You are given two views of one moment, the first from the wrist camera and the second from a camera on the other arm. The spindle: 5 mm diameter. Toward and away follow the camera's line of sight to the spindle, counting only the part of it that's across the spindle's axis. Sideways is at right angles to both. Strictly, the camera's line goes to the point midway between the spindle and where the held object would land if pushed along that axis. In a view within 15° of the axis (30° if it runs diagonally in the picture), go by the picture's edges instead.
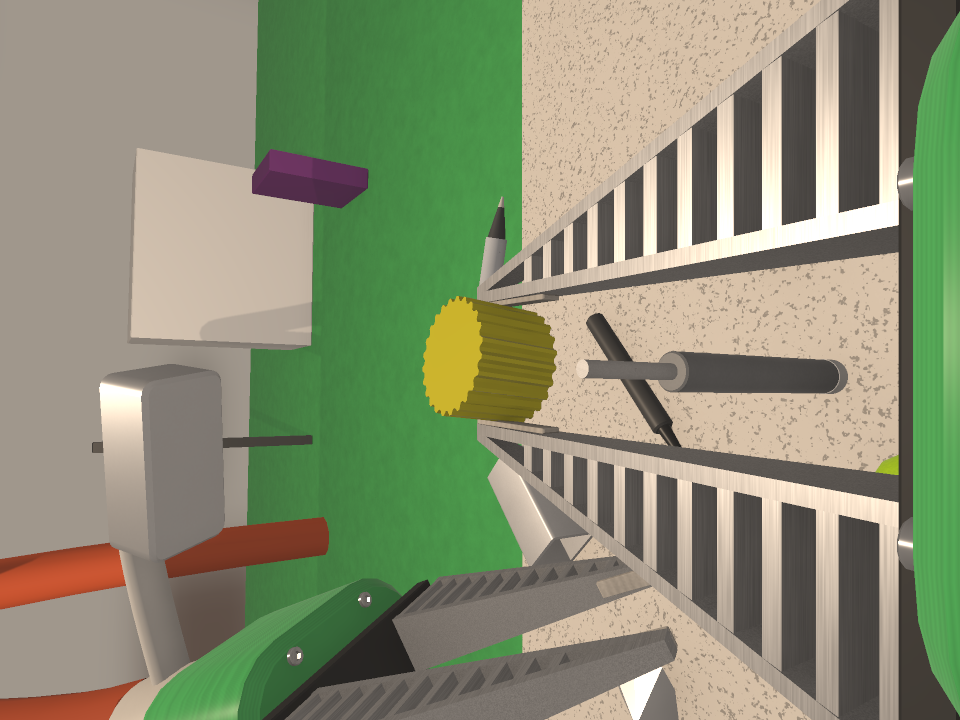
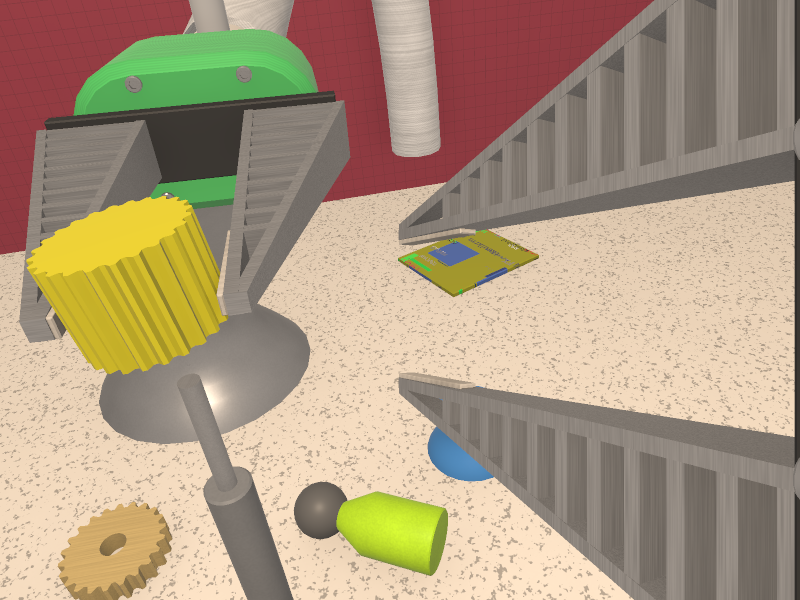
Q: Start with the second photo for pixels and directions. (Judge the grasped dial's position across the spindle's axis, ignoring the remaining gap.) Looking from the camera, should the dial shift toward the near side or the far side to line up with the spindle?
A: Far side
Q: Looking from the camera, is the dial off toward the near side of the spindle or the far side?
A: Near side
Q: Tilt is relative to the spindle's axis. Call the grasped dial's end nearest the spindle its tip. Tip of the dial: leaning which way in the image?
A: Right
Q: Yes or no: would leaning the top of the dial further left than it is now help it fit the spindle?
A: no
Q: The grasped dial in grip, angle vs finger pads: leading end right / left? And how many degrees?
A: right, 8°
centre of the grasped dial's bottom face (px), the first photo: (521, 366)
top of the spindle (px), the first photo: (582, 368)
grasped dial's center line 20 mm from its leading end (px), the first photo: (453, 356)
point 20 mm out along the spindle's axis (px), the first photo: (520, 366)
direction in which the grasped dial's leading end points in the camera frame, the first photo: [0.84, 0.13, 0.52]
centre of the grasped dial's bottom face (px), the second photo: (160, 325)
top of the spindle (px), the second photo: (188, 381)
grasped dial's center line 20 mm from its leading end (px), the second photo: (113, 236)
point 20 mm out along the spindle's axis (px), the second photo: (159, 305)
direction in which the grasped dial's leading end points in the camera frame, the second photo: [0.18, 0.81, 0.56]
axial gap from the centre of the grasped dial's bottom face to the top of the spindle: 17.5 mm
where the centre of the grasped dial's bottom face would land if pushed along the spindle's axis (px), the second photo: (186, 391)
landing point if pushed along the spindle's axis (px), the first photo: (574, 368)
